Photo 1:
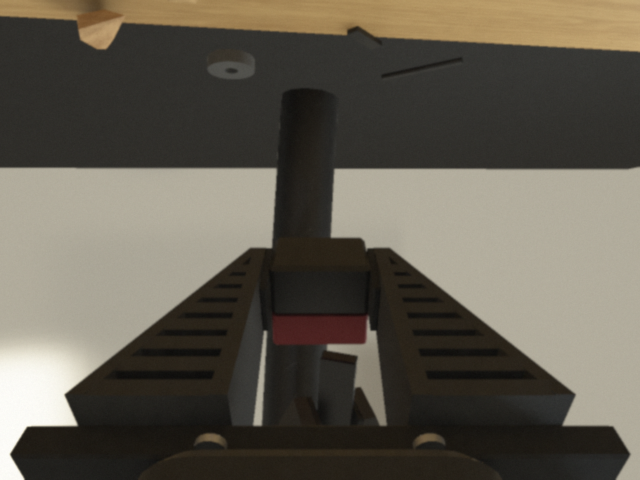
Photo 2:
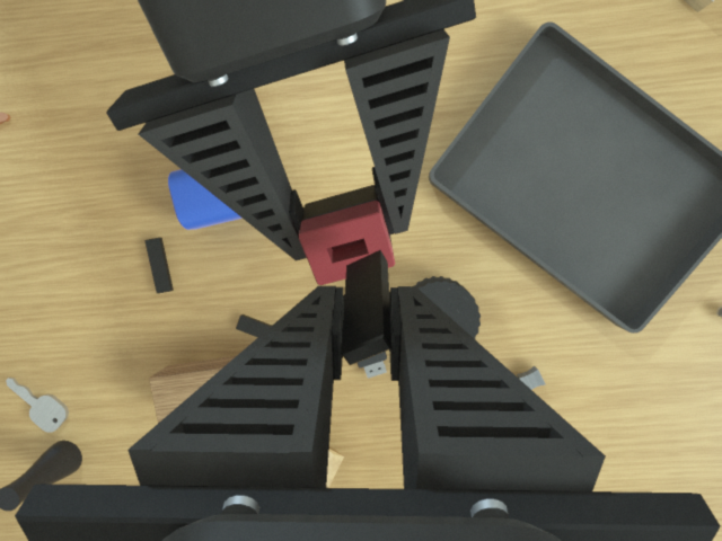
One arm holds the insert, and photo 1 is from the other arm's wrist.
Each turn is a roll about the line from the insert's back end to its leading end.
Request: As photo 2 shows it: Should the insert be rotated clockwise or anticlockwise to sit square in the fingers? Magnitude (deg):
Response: 29° clockwise
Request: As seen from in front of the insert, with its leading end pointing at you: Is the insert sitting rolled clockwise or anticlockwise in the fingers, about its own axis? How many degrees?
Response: 29° clockwise
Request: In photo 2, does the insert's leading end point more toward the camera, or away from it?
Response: Away
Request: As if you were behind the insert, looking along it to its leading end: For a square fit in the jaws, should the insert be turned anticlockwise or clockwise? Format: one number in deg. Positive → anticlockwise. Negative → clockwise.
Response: -29
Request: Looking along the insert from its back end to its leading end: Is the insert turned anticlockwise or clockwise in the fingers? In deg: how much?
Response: 29° anticlockwise
